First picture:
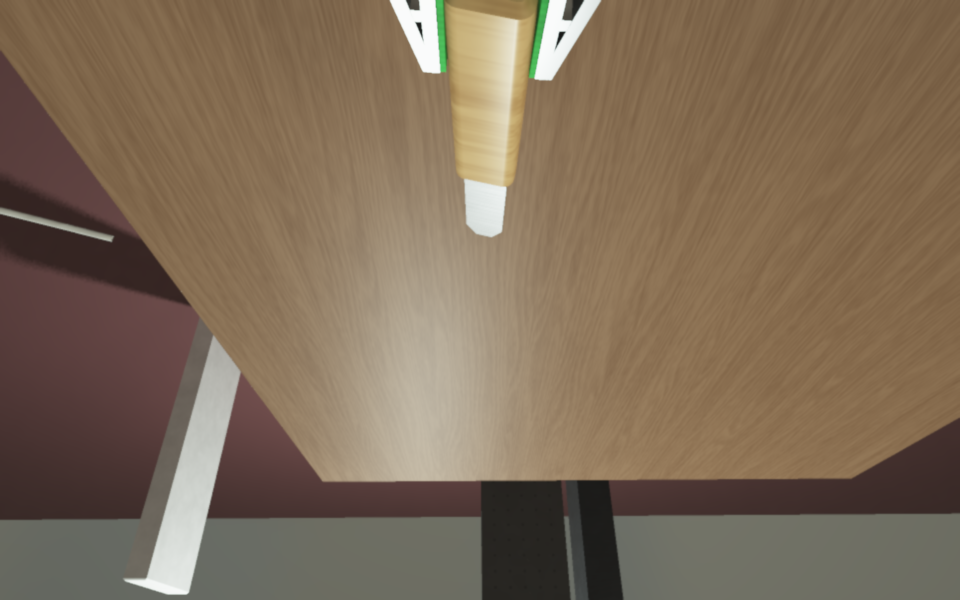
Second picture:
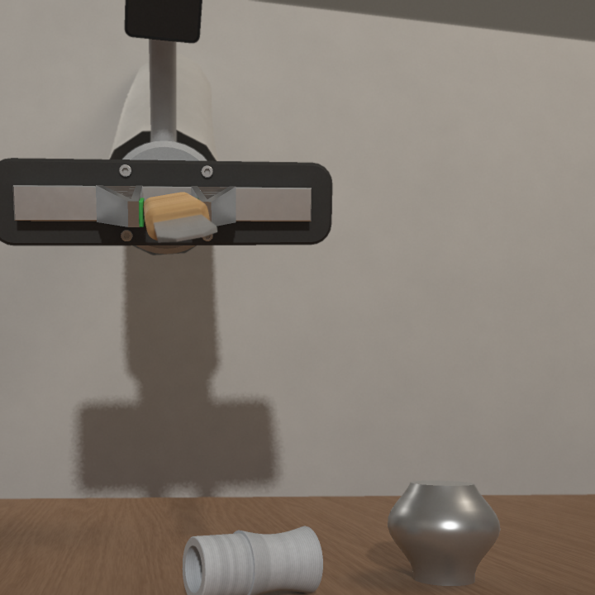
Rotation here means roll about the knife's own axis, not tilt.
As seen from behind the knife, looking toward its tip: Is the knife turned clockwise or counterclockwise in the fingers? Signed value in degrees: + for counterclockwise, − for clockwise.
-10
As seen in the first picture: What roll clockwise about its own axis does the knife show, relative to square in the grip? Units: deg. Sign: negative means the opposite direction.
10
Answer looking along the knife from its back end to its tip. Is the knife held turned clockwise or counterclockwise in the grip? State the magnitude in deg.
10 degrees clockwise
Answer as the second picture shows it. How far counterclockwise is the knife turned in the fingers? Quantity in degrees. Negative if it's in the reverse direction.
10
